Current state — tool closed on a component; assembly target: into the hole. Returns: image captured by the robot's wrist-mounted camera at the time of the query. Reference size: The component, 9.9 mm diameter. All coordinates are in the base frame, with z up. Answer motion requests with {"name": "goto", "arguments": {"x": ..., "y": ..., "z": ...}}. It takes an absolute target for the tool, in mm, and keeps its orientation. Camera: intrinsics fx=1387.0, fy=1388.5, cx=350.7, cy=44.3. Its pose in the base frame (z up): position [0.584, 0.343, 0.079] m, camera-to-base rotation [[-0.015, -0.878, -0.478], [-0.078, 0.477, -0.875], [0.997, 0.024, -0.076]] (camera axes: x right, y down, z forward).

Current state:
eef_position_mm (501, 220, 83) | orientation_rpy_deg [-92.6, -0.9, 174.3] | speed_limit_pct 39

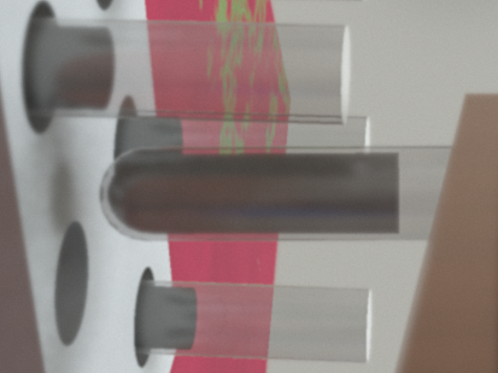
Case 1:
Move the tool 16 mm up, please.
{"name": "goto", "arguments": {"x": 501, "y": 220, "z": 99}}
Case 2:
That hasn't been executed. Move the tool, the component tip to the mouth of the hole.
{"name": "goto", "arguments": {"x": 489, "y": 220, "z": 79}}
